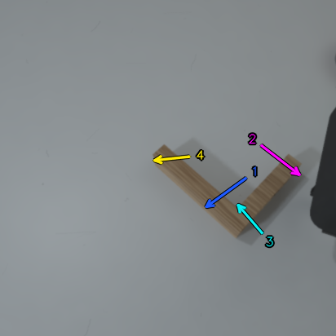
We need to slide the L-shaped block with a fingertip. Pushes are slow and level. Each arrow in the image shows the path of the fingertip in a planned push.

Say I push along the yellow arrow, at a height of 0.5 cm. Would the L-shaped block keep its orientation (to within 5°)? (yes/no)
no
